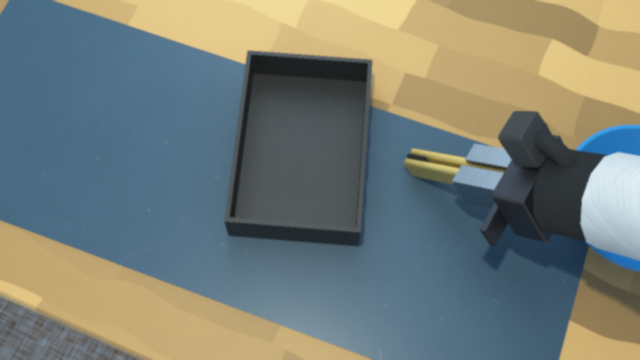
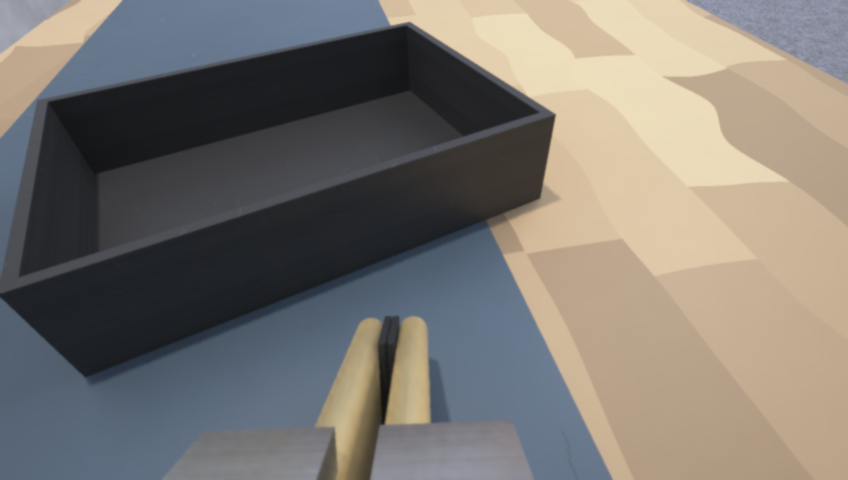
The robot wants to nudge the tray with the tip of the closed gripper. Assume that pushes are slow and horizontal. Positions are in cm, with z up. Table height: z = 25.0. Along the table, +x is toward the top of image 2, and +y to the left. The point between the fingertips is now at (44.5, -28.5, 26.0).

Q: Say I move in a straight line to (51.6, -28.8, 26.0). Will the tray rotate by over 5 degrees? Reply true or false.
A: true
